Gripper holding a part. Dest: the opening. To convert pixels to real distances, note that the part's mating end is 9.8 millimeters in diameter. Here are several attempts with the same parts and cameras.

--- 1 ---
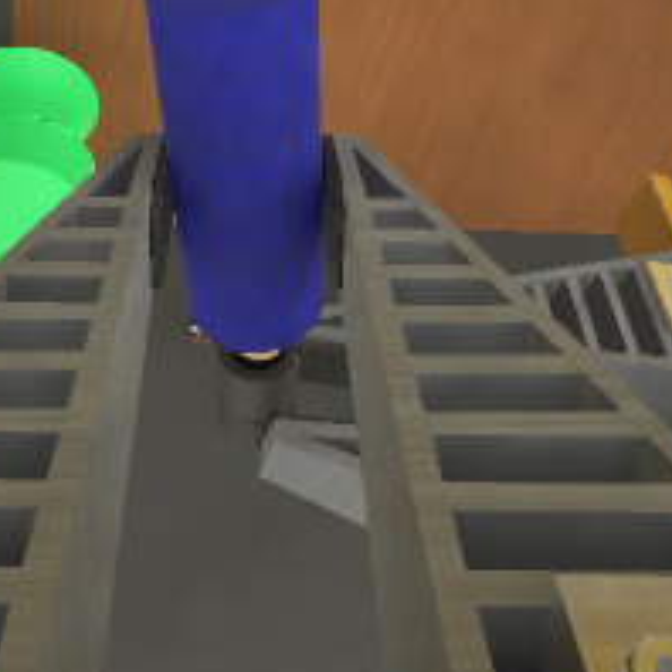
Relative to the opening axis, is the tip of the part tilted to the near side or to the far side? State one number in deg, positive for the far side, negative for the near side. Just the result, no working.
-2.2

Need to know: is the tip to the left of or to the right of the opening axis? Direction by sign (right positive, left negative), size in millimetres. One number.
0.2

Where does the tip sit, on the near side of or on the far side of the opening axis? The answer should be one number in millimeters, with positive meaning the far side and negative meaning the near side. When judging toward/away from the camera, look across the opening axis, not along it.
-2.4
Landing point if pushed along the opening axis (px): (259, 357)

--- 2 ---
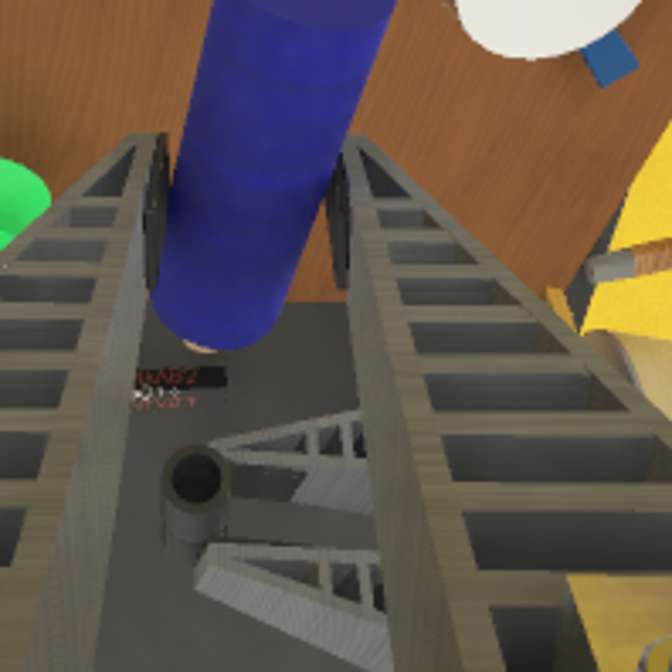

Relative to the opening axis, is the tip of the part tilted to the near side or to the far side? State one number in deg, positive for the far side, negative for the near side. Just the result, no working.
-0.3

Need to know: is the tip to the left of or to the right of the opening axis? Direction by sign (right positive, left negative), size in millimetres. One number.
0.0

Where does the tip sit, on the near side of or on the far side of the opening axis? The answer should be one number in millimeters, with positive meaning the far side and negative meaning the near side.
0.0
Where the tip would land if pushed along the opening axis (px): (196, 478)

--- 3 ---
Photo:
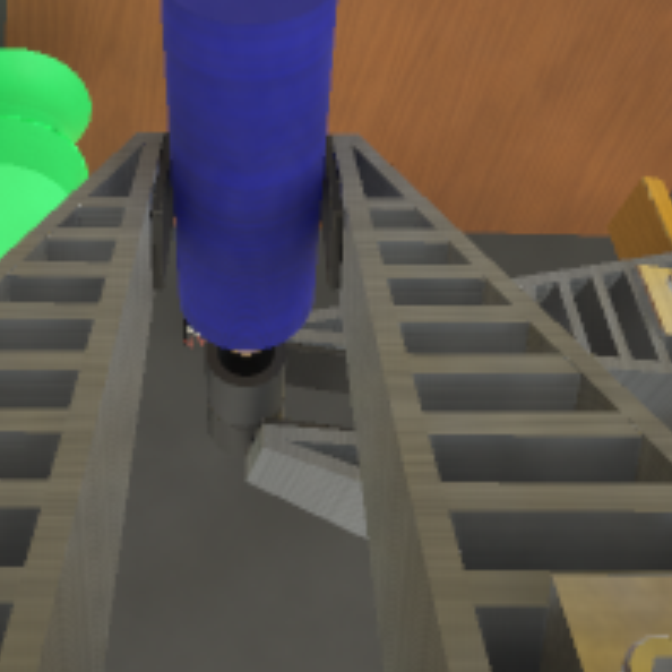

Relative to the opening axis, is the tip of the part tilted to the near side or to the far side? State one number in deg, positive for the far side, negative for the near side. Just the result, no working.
0.0

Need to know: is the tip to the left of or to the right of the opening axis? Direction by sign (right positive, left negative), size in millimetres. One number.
0.0

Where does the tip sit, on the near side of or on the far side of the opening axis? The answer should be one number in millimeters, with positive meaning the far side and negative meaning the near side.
0.0
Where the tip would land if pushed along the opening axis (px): (246, 349)

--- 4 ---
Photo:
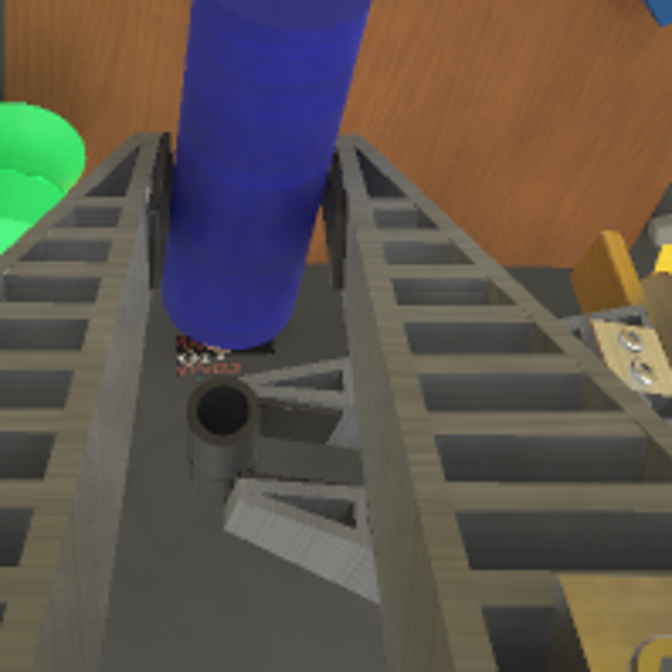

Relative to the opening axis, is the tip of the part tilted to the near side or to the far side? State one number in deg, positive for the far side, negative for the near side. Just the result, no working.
0.7

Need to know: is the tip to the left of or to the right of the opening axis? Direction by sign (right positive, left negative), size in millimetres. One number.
-0.1

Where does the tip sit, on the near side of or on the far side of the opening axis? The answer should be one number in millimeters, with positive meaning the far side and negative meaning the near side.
-1.9
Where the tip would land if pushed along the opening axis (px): (222, 419)

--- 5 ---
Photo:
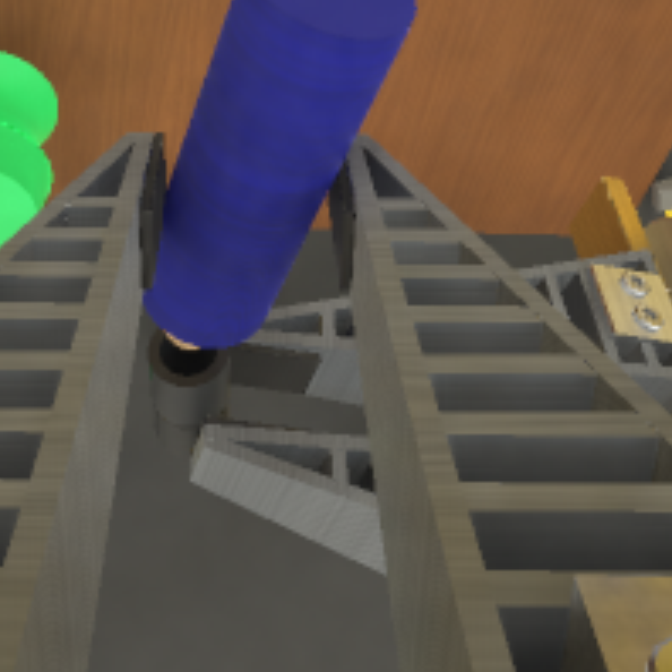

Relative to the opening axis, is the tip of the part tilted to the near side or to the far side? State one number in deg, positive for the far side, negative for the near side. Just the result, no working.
1.8

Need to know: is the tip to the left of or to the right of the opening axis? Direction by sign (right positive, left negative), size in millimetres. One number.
0.1

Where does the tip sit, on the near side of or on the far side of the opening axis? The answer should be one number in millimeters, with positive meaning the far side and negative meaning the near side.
0.0
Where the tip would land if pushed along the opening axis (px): (189, 349)

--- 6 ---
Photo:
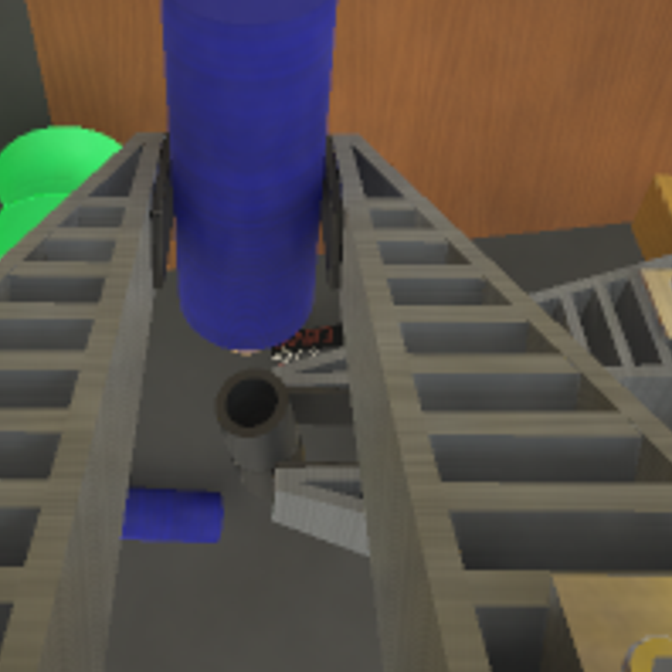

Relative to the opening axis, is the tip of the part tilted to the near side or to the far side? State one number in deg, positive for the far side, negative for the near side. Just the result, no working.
3.0

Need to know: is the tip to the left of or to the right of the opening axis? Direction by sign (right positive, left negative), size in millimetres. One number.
2.8

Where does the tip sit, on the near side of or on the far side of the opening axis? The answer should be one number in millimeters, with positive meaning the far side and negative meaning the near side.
-4.1
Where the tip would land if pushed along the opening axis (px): (271, 415)

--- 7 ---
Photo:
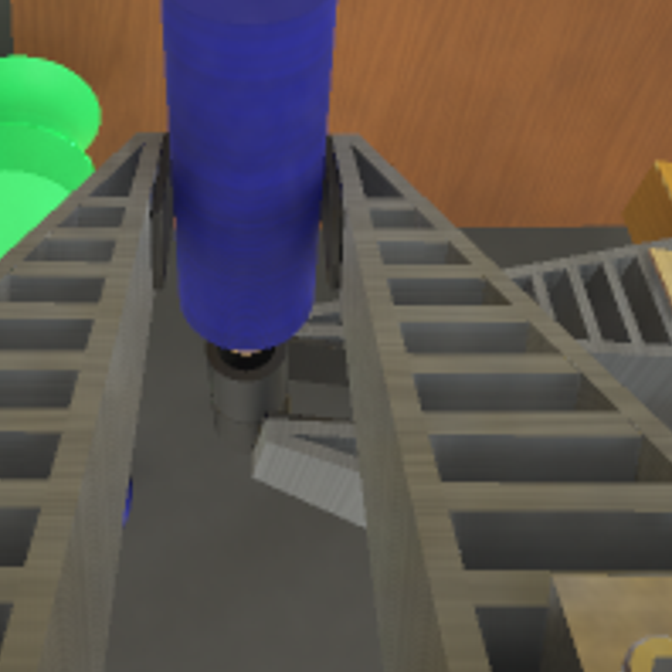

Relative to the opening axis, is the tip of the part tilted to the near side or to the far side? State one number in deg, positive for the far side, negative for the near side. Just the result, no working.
0.7

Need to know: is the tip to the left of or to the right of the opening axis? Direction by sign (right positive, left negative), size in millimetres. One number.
0.1

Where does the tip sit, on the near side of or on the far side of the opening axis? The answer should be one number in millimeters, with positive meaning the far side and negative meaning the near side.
0.0
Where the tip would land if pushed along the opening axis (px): (247, 344)

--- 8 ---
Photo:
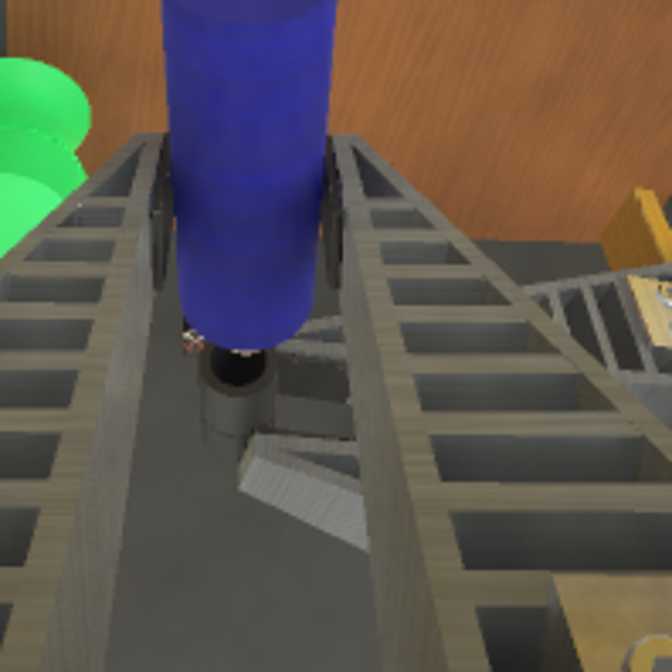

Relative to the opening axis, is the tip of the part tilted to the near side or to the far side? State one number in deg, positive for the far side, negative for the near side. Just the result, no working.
0.0

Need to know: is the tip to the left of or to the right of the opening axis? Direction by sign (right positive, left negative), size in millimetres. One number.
1.3

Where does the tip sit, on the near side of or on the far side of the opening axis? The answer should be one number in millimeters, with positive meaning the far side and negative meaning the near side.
-0.8
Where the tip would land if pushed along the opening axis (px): (245, 364)
